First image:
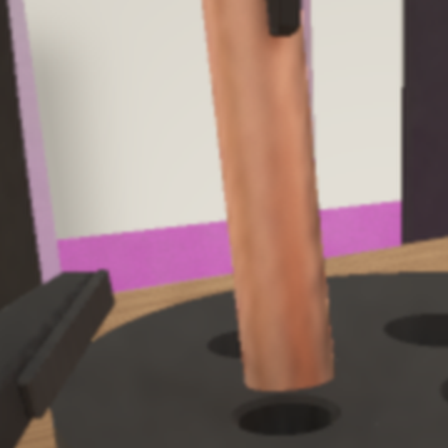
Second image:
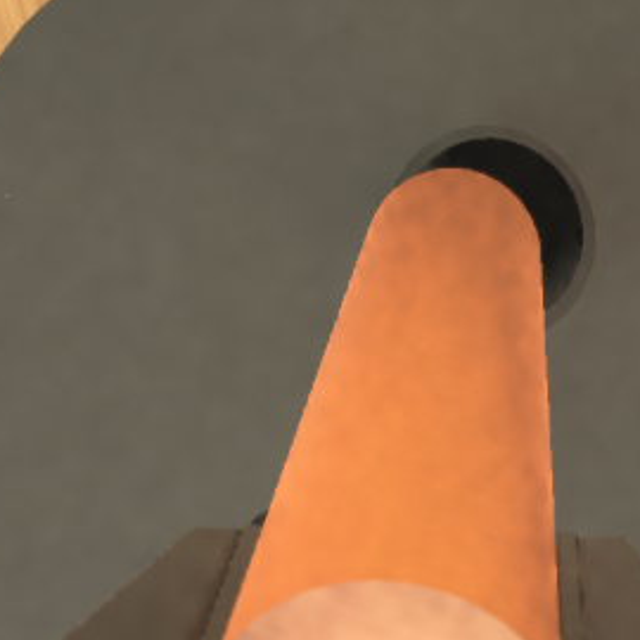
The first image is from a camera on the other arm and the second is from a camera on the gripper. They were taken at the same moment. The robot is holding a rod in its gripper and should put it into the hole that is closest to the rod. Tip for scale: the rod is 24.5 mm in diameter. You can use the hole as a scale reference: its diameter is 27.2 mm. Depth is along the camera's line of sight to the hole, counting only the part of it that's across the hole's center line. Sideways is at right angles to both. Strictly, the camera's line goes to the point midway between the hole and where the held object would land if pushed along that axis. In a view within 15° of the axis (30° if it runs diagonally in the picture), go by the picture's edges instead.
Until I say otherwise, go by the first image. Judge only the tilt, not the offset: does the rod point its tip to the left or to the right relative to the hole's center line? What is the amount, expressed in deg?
right, 3.4°

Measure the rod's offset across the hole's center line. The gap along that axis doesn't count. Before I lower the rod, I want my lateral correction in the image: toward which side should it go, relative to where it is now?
The left.

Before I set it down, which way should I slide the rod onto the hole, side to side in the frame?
Left

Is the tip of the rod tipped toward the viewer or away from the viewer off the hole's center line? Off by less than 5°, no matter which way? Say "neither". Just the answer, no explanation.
toward

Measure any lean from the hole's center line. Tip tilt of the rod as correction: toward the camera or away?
As correction, the tip should be tilted 7.0° away from the camera.

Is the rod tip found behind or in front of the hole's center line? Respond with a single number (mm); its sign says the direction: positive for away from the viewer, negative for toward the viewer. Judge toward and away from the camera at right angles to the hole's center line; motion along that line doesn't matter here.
-2.9
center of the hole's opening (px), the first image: (286, 413)
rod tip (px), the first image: (290, 379)
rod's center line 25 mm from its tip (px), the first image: (281, 289)
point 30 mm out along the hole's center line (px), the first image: (281, 311)
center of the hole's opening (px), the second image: (489, 239)
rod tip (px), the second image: (452, 260)
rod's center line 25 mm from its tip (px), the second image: (444, 318)
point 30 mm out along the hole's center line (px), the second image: (453, 302)
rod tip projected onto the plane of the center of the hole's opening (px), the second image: (466, 238)
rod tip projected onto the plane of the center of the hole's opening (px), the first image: (292, 417)
